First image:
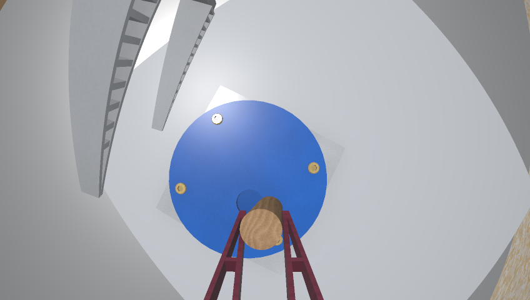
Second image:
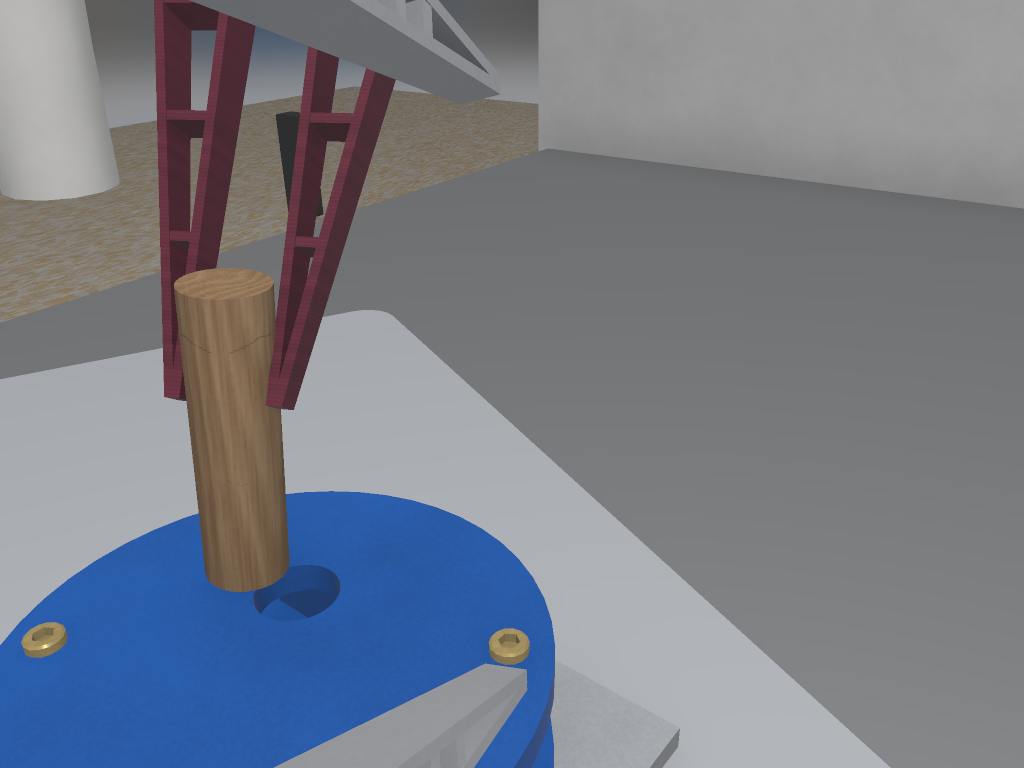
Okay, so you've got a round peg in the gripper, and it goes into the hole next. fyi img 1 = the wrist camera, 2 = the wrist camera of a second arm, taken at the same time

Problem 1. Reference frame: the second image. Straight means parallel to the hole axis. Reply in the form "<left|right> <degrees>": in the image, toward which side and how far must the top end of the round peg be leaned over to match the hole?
left 4
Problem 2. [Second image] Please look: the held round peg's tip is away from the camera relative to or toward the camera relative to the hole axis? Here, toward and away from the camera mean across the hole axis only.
away
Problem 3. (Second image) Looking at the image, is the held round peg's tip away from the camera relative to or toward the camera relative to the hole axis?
away
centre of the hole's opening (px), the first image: [249, 203]
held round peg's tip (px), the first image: [269, 209]
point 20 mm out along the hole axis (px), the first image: [247, 206]
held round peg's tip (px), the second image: [247, 565]
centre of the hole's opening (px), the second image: [297, 591]
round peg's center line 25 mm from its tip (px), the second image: [238, 450]
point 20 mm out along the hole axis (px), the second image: [283, 500]
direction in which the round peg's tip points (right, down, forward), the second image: [-0.06, 0.90, 0.43]
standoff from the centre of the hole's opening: 2 mm
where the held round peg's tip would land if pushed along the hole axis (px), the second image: [249, 572]
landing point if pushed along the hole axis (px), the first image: [269, 209]
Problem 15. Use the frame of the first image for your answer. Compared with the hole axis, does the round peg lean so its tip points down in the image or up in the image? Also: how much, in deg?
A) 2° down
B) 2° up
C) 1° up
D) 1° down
B
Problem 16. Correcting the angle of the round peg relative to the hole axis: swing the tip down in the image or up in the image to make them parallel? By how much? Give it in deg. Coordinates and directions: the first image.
2° down
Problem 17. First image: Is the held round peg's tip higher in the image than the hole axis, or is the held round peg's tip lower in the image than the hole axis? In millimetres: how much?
4 mm lower
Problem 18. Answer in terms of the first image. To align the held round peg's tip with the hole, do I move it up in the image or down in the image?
up
